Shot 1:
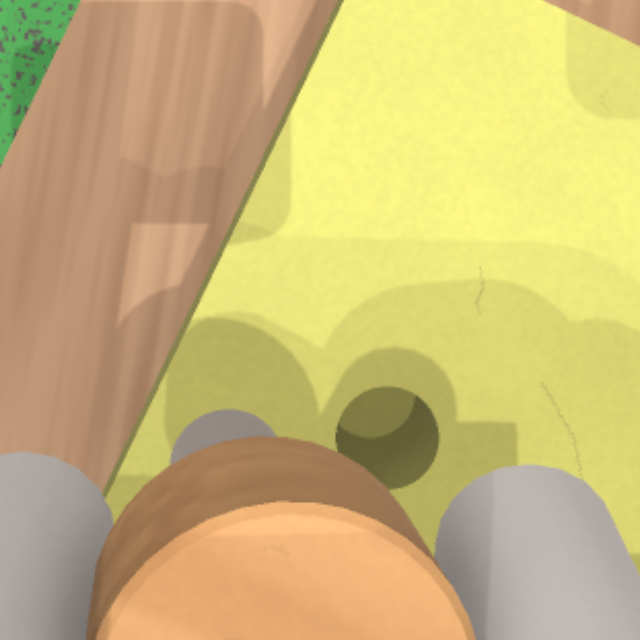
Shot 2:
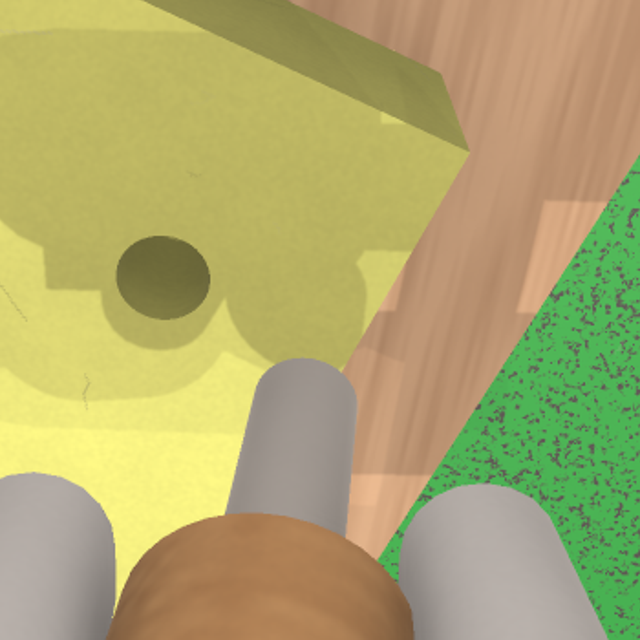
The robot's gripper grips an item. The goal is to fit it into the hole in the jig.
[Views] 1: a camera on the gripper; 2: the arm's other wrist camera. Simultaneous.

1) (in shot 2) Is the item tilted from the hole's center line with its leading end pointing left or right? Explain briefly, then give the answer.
Leading end at (306, 396)
20 mm back along its center line: (281, 544)
If it were straight, that would be at (307, 548)
The difference has a component of 26.3 px left
At about 13.46 px/mm, that's 26.3 / 13.46 = 2.0 mm
Its tail end leans asin(2.0 / 20) = 6° that way, so its leading end points right
Final answer: right

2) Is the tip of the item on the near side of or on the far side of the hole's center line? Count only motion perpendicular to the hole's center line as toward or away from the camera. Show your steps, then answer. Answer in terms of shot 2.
Shot 2: leading end at (306, 396), hole at (163, 278)
Shot 1: leading end at (226, 462), hole at (387, 438)
Let g be the gap along the axis, d the offset away from shot 2's camera, and s the offset to the right in shot 2
s ≈ 15.0 mm
In shot 2 it looks 7.5 mm out along the axis: 0.48 g + 0.87 d - 0.11 s = 7.5
In shot 1 it looks -2.6 mm out along the axis: 0.27 g - 0.86 d - 0.43 s = -2.6
Solving: g = 17.3 mm, d = 1.0 mm
Final answer: far side
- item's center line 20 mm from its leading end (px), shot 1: (247, 550)
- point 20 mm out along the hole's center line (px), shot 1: (411, 503)
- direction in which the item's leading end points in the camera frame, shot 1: [-0.11, 0.00, 0.99]
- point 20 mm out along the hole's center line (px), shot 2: (137, 385)
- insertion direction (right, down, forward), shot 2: [0.04, -0.36, 0.93]
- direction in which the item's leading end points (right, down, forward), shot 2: [0.13, -0.35, 0.93]
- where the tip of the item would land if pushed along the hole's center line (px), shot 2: (305, 302)
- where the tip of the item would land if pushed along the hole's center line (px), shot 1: (231, 411)

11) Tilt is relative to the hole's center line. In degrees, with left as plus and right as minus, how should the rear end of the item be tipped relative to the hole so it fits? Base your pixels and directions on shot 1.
+6°

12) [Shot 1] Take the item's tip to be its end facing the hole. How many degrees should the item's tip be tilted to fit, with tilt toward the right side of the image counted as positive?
6°
